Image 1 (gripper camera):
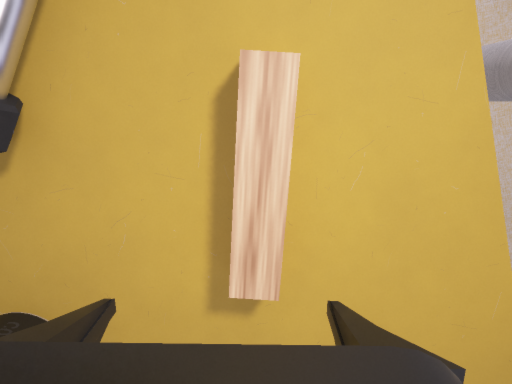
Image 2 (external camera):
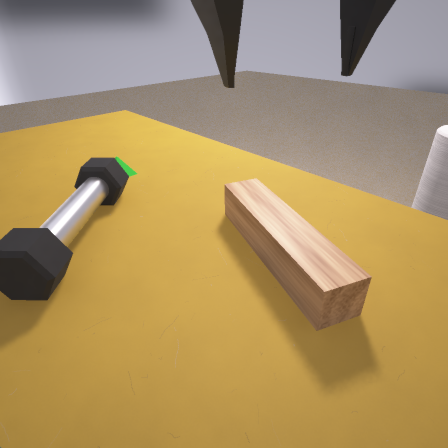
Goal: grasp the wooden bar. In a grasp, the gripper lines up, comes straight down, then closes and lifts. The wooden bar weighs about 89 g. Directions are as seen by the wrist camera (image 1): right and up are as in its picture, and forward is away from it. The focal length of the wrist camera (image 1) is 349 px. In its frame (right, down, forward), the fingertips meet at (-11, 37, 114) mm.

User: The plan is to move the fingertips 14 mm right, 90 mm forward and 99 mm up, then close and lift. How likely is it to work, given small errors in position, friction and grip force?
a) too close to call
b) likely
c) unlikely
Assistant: b

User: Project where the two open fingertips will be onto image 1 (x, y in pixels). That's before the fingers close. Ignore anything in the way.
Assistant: (201, 86) and (319, 86)

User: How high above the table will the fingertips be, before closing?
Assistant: 16 mm

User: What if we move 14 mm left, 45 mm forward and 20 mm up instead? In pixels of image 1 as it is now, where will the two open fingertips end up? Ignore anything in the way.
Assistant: (124, 229) and (275, 230)

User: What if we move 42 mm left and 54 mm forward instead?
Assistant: (75, 268) and (217, 269)
